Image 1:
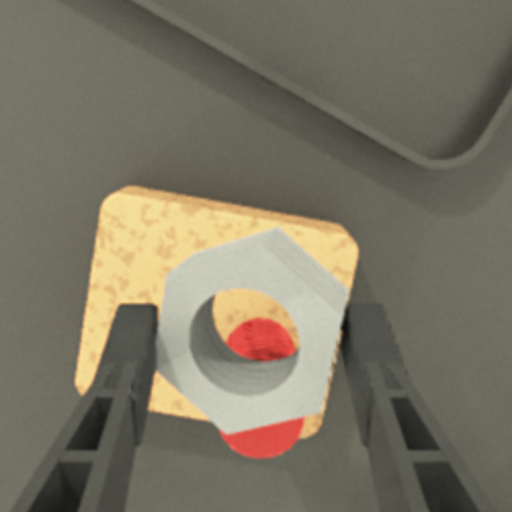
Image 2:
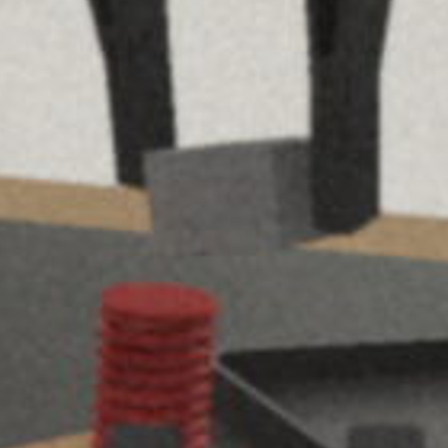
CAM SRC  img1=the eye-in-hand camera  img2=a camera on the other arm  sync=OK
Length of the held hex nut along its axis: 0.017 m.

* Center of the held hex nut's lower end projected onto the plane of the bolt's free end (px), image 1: [261, 305]
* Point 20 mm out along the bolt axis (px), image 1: [261, 463]
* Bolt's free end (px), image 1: [260, 418]
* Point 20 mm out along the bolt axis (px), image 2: [167, 173]
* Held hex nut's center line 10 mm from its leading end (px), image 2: [245, 183]
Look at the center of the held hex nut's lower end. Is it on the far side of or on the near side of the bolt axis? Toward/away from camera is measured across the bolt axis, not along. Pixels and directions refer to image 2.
Far side
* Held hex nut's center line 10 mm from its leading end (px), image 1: [251, 330]
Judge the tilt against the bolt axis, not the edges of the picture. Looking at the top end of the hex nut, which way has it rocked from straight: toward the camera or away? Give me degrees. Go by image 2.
Away from the camera, 5°
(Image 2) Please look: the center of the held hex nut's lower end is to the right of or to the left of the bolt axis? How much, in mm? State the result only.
14.8 mm right
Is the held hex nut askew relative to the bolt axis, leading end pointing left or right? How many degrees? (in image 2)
11 degrees right
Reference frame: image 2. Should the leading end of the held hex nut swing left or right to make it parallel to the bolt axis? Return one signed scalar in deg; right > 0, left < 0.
-11
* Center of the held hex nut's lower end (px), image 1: [261, 313]
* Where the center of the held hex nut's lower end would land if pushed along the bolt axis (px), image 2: [248, 274]
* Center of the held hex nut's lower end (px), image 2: [251, 240]
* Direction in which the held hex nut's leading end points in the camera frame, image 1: [0.22, -0.21, 0.95]
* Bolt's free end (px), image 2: [159, 296]
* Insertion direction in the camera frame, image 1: [0.02, -0.18, 0.98]
